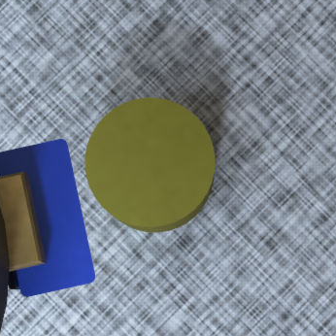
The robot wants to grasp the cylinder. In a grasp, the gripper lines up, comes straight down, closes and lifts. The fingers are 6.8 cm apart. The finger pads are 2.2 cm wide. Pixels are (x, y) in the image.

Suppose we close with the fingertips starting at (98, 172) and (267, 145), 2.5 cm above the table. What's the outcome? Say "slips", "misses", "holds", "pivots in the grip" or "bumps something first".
bumps something first
